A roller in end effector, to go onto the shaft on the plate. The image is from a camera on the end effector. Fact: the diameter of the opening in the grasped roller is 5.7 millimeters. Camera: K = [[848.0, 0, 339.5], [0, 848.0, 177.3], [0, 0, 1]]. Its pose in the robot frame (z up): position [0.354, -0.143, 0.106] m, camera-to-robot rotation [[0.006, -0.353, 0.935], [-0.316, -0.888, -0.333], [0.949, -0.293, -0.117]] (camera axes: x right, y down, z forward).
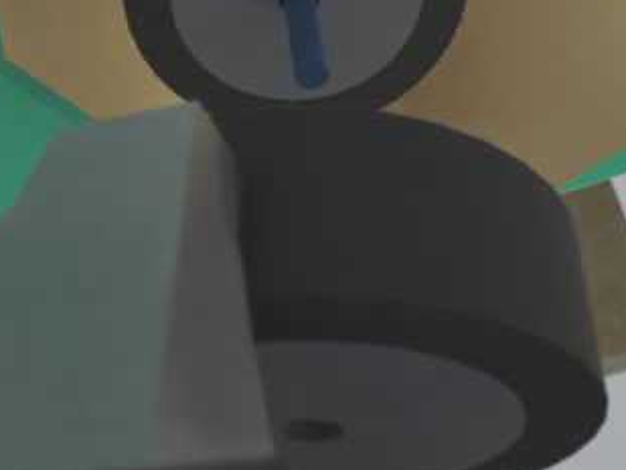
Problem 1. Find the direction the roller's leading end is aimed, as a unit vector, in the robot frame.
[0.83, 0.53, 0.17]

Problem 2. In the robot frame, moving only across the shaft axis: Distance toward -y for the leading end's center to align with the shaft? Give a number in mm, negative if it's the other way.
2.9
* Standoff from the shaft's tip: 33.8 mm

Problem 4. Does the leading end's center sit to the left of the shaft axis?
Yes
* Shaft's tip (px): [312, 75]
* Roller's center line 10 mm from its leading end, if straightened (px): [326, 351]

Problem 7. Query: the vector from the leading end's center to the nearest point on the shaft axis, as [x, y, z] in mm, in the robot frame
[1.3, -2.9, 2.2]
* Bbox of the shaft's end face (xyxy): [294, 61, 329, 89]
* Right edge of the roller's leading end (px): [572, 257]

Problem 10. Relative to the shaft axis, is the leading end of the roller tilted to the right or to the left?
Right

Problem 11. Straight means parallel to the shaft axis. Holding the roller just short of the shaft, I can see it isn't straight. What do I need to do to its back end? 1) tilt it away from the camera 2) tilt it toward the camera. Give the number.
2

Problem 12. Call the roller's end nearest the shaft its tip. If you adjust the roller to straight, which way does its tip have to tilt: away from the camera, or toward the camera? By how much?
Away from the camera, 10 degrees
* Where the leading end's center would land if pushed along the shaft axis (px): [287, 62]

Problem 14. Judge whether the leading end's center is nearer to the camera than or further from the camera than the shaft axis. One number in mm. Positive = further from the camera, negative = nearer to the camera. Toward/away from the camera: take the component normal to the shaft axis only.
-2.7

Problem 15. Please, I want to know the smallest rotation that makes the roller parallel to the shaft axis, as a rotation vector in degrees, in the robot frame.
[-4, 9, -8]

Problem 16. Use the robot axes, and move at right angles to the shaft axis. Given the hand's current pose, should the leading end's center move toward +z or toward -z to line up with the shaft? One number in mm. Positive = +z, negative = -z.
2.2
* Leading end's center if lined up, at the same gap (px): [345, 279]
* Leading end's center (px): [314, 266]
